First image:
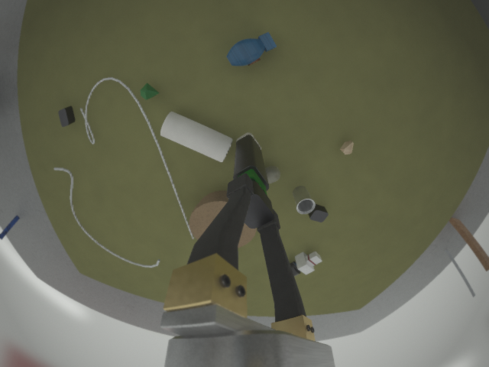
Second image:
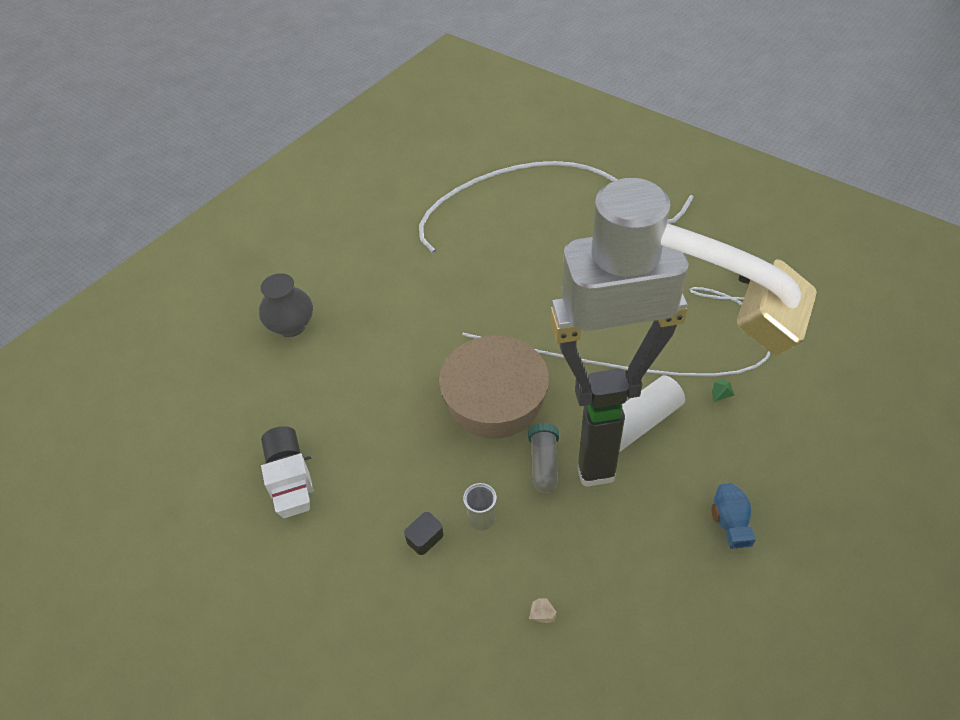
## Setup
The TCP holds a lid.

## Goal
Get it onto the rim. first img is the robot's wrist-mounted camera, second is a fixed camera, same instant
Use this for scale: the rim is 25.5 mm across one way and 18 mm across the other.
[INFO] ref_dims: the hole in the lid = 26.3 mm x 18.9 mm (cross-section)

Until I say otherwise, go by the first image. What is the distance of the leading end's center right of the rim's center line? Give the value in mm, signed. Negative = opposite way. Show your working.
Leading end at (252, 198), rim at (252, 191)
Gap along the axis ≈ 10.8 mm
Pushed straight on, it lands at (252, 191)
Its miss has a component of 0.0 px right
Scale that way ≈ 1.16 px/mm
Offset = 0.0 / 1.16 = 0.0 mm
So: 0.0
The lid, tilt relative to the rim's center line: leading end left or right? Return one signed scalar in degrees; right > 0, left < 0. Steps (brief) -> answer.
Leading end at (252, 198)
10 mm back along its center line: (253, 206)
If it were straight, that would be at (253, 206)
The difference has a component of 0.0 px left
At about 1.29 px/mm, that's 0.0 / 1.29 = 0.0 mm
Its rear end leans asin(0.0 / 10) = 0° that way
So: 0
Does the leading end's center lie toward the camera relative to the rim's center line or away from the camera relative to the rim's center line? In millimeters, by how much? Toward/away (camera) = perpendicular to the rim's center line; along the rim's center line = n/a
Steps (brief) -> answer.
The first image: leading end at (252, 198), rim at (252, 191)
The second image: leading end at (606, 394), rim at (605, 402)
Let g be the gap along the axis, d the offset away from the first image's camera, and s the offset to the right in the first image
s ≈ 0.0 mm
In the first image it looks 6.0 mm out along the axis: 0.56 g + 0.83 d = 6.0
In the second image it looks 0.0 mm across the axis (right is positive): -0.99 d - 0.15 s = 0.0
Solving: g = 10.7 mm, d = 0.0 mm
So: 0.0 mm
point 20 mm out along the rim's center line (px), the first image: (253, 205)
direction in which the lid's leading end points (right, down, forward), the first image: [0.00, -0.53, 0.85]
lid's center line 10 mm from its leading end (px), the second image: (607, 387)
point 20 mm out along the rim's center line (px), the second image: (607, 388)
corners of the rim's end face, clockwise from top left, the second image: (587, 396), (617, 391), (623, 408), (593, 413)
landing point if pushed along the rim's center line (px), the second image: (605, 402)
